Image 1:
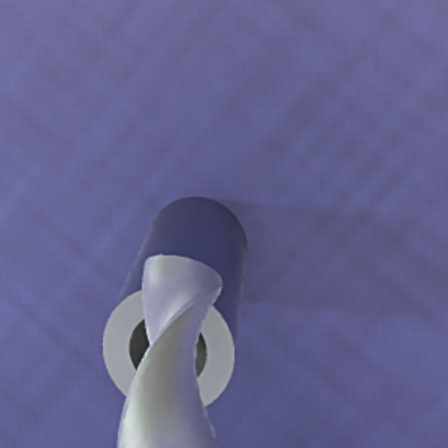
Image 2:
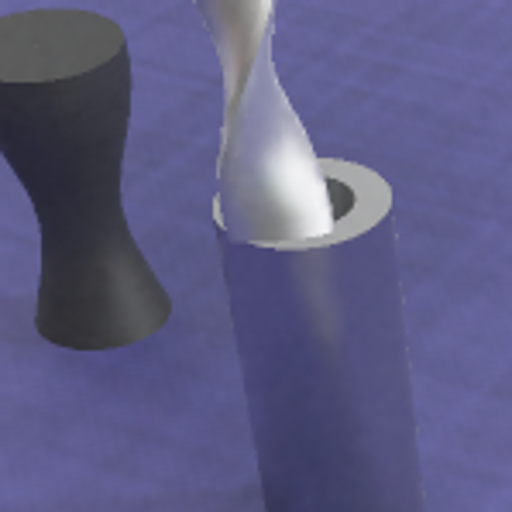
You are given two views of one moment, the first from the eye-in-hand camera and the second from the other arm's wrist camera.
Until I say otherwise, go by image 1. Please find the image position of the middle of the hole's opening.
(167, 350)
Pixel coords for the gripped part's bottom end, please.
(183, 272)
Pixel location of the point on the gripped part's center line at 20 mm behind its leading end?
(174, 366)
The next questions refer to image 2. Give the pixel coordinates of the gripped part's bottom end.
(281, 235)
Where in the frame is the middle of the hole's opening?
(302, 201)
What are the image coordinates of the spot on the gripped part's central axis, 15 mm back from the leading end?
(253, 98)
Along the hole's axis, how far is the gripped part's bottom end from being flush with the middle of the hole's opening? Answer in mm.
4.4 mm
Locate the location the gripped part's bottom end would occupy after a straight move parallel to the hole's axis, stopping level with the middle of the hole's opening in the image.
(286, 269)
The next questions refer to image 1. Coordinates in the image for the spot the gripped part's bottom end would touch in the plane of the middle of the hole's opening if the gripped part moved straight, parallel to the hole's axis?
(186, 261)
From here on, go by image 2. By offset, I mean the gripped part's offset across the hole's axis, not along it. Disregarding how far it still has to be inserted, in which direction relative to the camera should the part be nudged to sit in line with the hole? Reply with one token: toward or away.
away
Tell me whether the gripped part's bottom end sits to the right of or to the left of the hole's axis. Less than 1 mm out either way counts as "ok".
left
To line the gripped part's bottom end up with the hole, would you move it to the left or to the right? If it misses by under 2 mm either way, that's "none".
right
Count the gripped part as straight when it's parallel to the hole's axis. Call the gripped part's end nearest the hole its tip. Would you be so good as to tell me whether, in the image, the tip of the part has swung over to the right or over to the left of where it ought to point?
It has swung 3° over to the right.
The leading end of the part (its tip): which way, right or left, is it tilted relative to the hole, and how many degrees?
Right, 3°
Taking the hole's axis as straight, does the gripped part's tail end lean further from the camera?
yes
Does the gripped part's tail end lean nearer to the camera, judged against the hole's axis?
no
